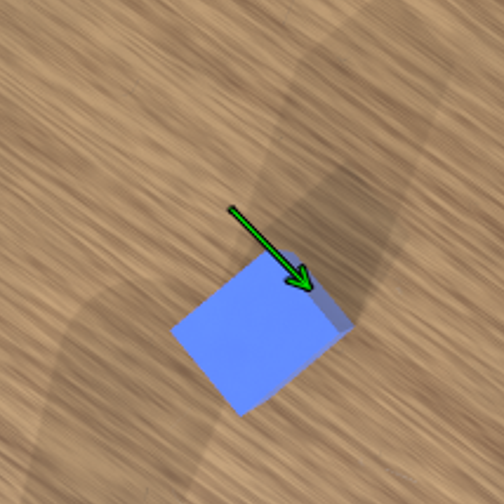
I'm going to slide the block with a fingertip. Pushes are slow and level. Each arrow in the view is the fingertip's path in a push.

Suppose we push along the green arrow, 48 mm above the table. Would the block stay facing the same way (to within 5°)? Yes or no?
No
